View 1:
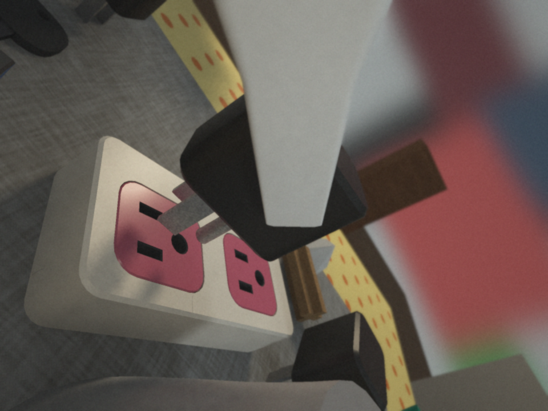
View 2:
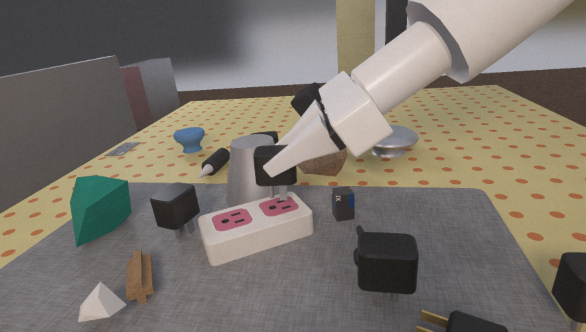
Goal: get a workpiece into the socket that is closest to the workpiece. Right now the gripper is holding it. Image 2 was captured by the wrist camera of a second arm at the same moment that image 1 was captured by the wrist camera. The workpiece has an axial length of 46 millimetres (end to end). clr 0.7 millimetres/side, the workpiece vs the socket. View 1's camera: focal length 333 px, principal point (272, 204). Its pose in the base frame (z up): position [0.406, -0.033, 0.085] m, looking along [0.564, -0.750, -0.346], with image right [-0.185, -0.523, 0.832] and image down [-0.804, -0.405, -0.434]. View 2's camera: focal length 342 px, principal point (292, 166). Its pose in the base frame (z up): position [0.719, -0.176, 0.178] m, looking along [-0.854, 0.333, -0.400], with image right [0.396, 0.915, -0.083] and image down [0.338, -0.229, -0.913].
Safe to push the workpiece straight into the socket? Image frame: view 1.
Not yet. Roll the workpiece 23.5 degrees counterclockwise, as seen from its back end. Then push it straight in.
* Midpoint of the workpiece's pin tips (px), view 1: (186, 223)
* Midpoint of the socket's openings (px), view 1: (165, 237)
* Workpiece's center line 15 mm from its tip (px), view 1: (227, 199)
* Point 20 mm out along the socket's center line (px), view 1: (218, 207)
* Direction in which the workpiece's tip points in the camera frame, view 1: [-0.81, 0.45, 0.37]
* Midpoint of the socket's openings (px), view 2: (278, 205)
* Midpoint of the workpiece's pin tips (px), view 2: (278, 197)
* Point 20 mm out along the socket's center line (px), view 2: (276, 186)
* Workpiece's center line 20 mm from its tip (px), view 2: (276, 177)
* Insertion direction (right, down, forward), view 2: [0.08, 0.91, 0.40]
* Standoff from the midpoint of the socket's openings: 8.8 mm
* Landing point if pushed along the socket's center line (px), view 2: (279, 205)
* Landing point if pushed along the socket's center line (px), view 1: (163, 236)
